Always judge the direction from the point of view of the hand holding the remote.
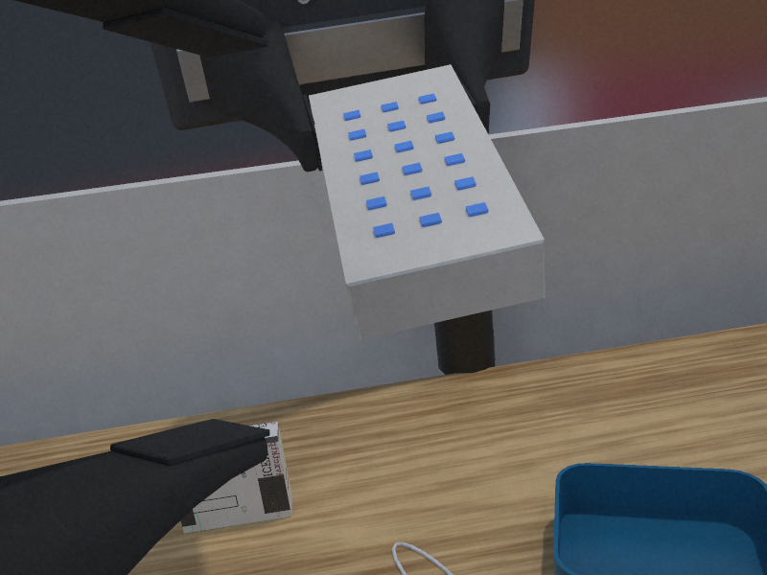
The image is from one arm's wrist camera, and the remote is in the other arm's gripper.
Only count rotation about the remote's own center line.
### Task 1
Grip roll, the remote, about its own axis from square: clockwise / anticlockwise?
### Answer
Clockwise
